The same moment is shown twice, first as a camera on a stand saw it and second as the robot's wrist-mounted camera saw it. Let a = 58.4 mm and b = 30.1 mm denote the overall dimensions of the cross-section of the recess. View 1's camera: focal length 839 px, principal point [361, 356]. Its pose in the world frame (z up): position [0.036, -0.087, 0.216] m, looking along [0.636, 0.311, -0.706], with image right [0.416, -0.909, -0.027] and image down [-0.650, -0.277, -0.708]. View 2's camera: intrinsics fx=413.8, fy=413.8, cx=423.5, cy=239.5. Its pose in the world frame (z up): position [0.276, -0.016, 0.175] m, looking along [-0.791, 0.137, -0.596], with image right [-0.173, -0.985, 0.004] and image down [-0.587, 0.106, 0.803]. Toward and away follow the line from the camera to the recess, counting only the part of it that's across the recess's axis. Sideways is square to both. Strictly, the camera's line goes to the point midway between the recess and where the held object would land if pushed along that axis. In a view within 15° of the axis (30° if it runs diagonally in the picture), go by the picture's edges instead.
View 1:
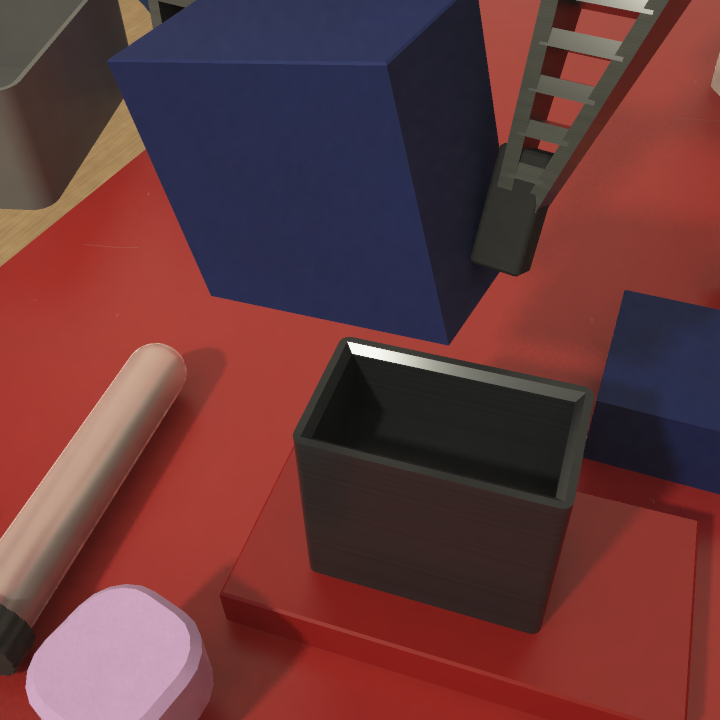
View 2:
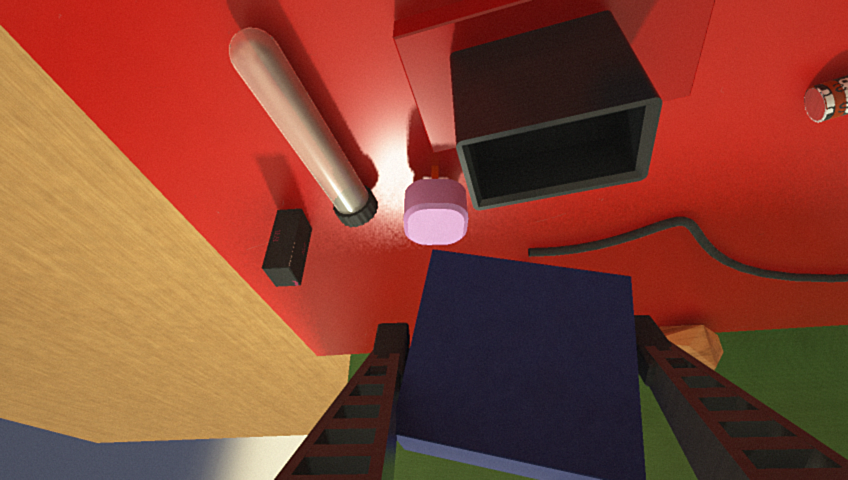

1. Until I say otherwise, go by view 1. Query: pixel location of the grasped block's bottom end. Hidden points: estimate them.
[356, 275]
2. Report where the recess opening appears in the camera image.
[445, 414]
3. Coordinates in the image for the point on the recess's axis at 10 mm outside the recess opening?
[447, 386]
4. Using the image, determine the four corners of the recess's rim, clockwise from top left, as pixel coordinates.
[351, 348], [576, 396], [556, 492], [311, 432]
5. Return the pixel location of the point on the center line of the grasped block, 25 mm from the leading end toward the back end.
[325, 169]
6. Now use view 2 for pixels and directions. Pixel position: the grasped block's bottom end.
[521, 284]
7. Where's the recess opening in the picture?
[555, 162]
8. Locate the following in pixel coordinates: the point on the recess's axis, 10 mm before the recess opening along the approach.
[560, 181]
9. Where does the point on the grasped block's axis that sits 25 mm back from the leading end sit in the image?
[515, 359]
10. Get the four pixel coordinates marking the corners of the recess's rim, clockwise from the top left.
[468, 148], [648, 109], [636, 174], [482, 203]
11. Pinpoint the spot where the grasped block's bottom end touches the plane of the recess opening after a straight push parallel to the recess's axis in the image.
[505, 185]
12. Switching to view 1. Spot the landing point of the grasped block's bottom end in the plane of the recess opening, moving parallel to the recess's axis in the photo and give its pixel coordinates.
[362, 417]
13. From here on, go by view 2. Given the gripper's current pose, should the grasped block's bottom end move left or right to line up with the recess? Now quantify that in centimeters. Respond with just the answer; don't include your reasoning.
1.9 cm right
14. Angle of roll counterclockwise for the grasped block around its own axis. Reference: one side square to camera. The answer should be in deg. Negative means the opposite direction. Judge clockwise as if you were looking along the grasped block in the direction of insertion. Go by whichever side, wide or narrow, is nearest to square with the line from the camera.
-5
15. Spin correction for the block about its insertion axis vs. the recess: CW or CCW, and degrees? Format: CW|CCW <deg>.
CCW 12
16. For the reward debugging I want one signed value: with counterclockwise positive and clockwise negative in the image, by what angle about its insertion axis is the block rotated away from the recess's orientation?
-12°
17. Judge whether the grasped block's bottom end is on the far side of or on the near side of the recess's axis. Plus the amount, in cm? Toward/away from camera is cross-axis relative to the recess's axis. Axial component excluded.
0.6 cm to the far side
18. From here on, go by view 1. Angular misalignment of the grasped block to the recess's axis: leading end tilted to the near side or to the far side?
Near side
